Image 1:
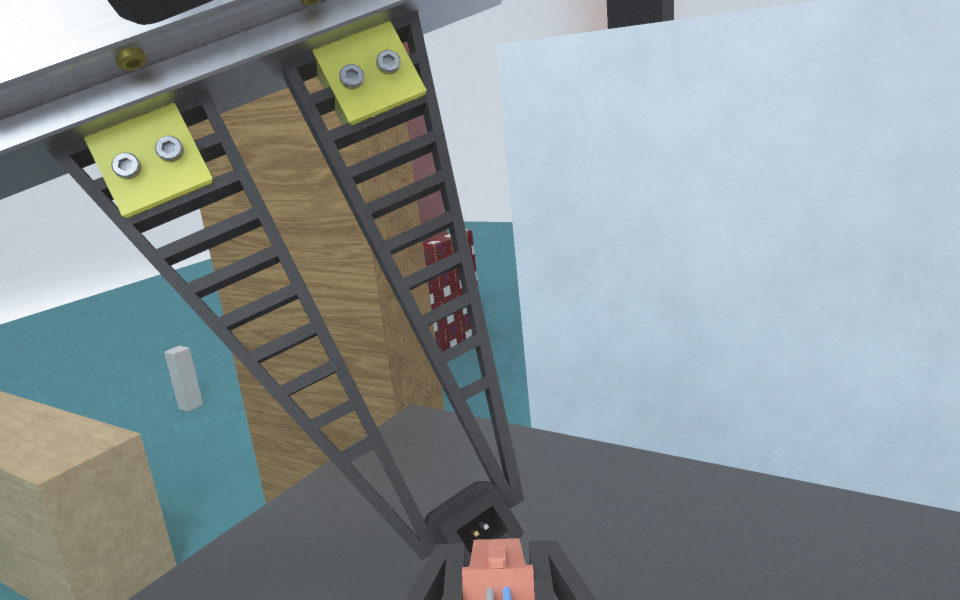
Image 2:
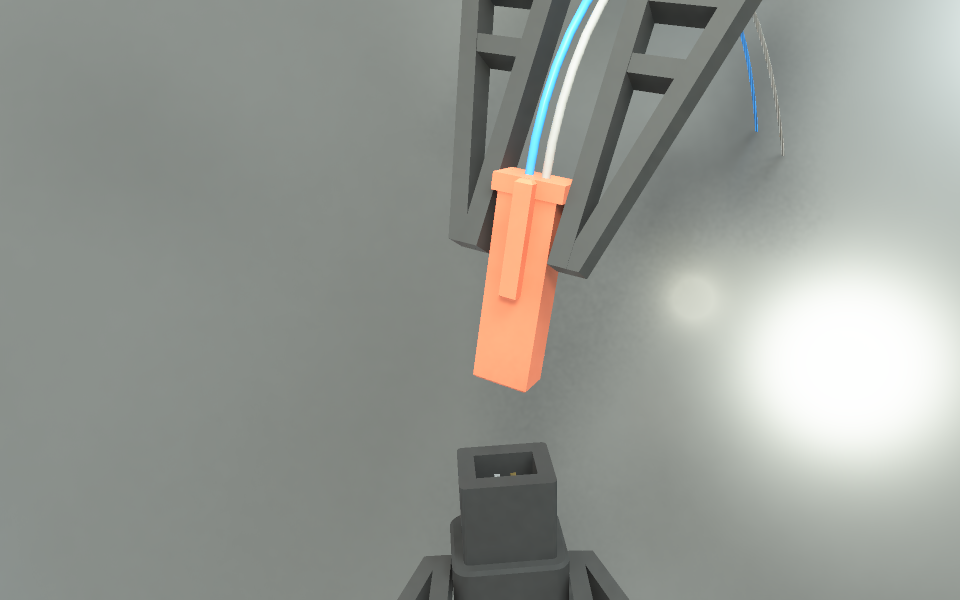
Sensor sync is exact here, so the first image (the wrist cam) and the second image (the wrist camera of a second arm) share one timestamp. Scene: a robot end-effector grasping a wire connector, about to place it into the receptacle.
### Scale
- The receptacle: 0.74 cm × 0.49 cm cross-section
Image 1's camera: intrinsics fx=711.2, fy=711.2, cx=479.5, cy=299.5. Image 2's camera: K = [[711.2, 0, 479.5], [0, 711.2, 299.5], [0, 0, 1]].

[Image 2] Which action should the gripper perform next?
Swing the wire connector's back end 9° left, pivoting on its tip. Twist it 31° counterclockwise, as seen from its back end. Move the wire connector 0.5 mm left and 2.9 mm toward the camera. Then push it straight in.

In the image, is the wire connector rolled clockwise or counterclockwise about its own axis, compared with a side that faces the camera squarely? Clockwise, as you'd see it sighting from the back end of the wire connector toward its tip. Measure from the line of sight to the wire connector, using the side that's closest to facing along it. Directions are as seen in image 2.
Clockwise
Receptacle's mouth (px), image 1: (482, 530)
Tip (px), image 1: (497, 554)
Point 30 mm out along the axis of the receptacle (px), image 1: (513, 545)
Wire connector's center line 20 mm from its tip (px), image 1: (498, 582)
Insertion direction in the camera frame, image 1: [-0.13, 0.25, 0.96]
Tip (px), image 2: (506, 378)
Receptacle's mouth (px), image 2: (504, 464)
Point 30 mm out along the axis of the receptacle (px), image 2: (497, 226)
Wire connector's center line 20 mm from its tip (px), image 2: (530, 219)
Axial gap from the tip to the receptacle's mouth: 10.3 mm
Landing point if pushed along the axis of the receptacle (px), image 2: (508, 451)
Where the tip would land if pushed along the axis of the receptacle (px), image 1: (487, 548)
